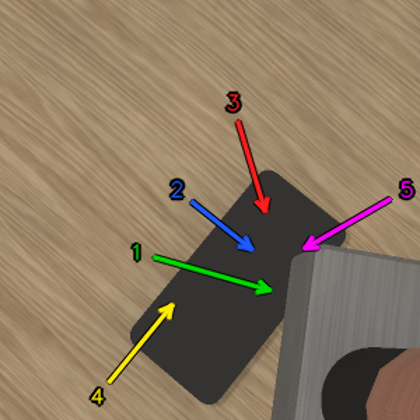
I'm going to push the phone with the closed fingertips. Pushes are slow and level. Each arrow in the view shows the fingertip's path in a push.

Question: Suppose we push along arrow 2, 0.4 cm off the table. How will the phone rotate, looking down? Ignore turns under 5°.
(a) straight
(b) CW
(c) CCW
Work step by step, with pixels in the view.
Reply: The push goes from [192, 202] to [251, 249].
In the view, it goes mostly right.
The center of mass is at [238, 284].
The push's line passes above the center of mass.
Pushing right, above the center of mass, turns it clockwise.
Answer: b
